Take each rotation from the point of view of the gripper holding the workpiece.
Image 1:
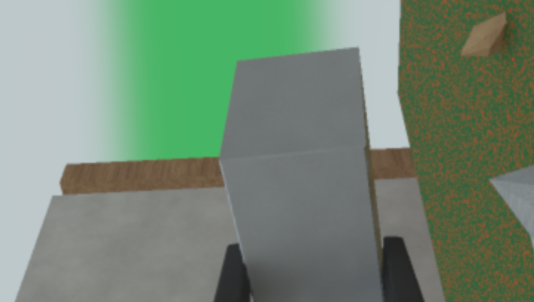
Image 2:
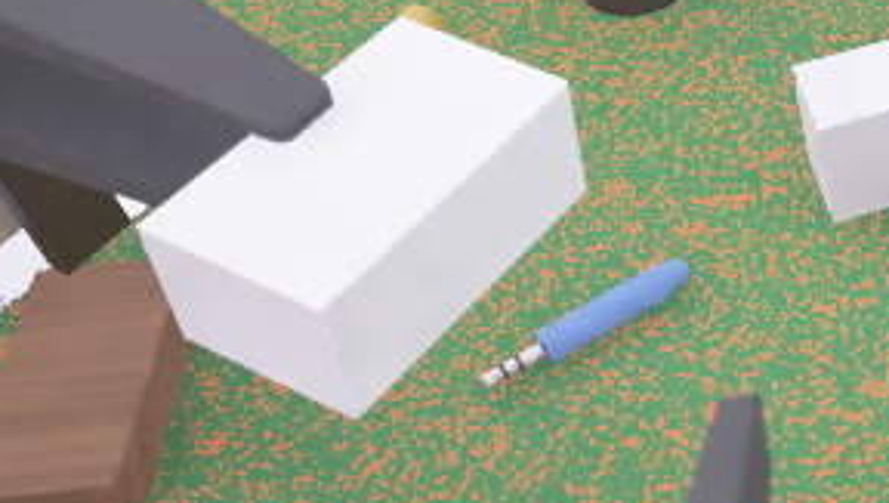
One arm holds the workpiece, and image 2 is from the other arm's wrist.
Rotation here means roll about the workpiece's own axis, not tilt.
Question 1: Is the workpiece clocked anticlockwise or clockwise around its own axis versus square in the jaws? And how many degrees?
5.7° anticlockwise
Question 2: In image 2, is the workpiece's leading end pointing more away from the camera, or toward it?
toward
